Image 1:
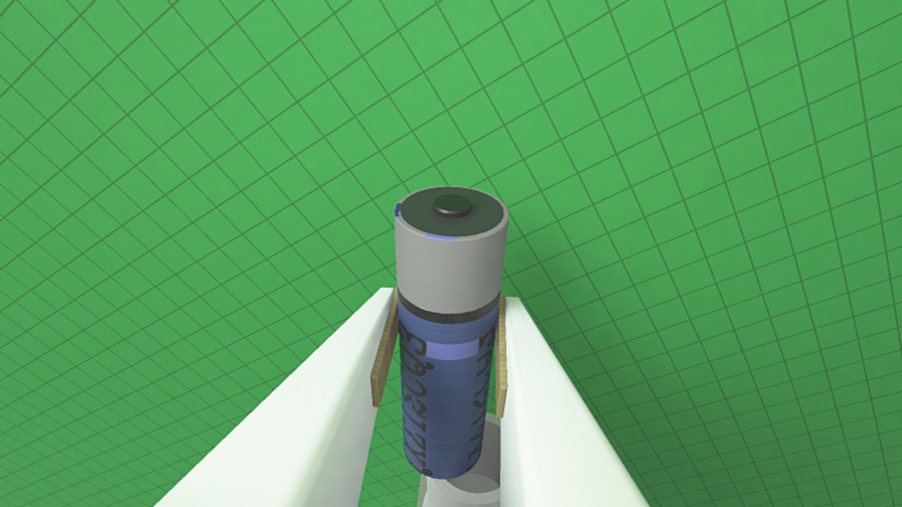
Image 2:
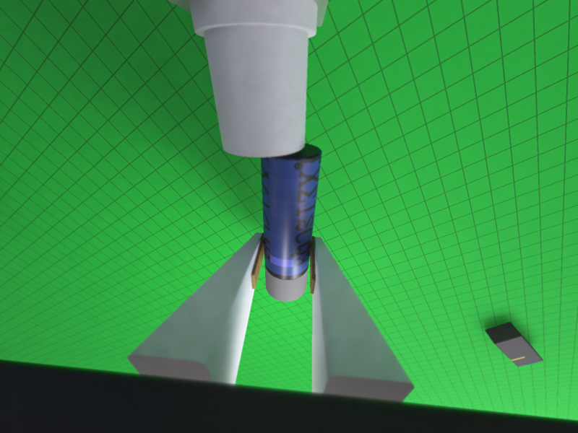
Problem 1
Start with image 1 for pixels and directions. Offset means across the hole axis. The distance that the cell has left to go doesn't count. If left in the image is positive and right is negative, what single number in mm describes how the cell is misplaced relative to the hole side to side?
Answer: +9 mm
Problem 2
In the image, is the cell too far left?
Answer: Yes
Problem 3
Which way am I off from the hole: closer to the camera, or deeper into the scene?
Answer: Deeper into the scene.
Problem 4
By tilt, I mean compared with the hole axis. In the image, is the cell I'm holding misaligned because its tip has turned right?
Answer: No
